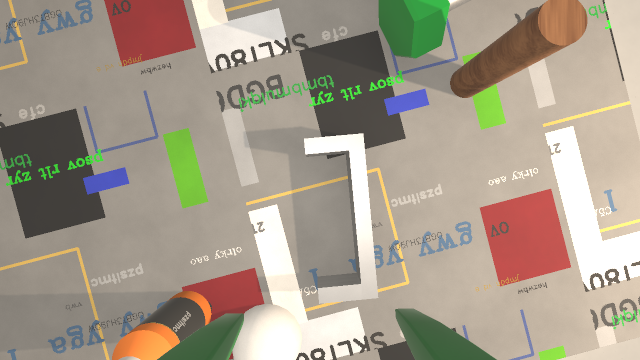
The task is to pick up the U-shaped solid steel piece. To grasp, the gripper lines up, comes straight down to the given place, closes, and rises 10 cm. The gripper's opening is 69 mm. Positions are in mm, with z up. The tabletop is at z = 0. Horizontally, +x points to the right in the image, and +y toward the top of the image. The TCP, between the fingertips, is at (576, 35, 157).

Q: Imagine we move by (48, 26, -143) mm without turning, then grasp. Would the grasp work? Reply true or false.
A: true

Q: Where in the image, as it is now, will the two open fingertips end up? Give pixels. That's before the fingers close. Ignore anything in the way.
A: (331, 215) and (401, 214)

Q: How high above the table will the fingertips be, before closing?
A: 14 mm

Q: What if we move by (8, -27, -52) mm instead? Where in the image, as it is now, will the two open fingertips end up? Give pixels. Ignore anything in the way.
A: (278, 317) and (384, 314)

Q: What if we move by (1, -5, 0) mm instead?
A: (245, 329) and (397, 324)

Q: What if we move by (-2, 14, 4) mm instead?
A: (235, 289) and (392, 285)

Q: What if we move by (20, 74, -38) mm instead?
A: (295, 159) and (411, 156)

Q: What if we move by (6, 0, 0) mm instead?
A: (257, 317) and (408, 312)

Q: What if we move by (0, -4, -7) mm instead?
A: (248, 316) and (390, 312)

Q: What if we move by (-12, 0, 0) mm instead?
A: (216, 318) and (368, 314)
